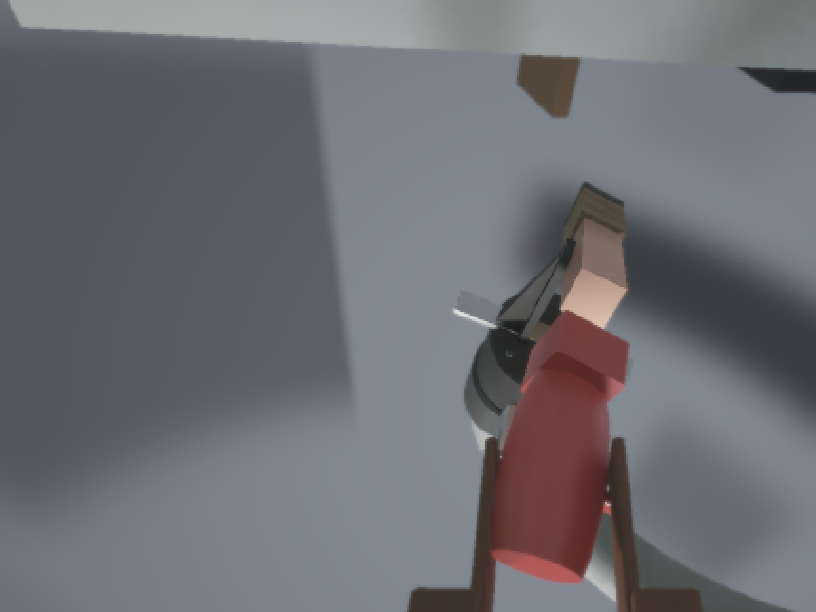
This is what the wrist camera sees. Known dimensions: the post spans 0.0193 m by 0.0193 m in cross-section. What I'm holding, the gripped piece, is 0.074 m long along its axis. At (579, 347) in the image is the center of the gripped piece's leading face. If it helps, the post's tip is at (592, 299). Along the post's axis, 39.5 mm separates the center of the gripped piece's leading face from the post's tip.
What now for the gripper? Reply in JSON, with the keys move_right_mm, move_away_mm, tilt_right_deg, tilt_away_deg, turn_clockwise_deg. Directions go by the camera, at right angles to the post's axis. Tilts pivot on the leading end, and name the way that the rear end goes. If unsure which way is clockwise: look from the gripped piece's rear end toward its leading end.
{"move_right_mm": 4.4, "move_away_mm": 2.2, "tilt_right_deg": 6, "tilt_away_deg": -15, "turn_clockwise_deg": -6}
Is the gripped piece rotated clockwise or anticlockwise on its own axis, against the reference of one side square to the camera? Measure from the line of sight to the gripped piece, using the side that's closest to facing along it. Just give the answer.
Clockwise
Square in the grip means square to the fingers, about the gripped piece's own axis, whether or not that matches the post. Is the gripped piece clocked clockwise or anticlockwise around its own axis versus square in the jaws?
Clockwise
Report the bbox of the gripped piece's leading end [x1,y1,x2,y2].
[529, 307, 631, 382]
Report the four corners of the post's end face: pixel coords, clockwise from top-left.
(581, 268), (627, 289), (603, 329), (559, 309)
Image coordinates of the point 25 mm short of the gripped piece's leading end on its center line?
(567, 407)
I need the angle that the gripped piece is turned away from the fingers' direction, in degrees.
10 deg
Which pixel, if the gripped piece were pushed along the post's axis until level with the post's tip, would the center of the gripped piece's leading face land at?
(581, 294)
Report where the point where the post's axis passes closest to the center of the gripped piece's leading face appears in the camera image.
(592, 353)
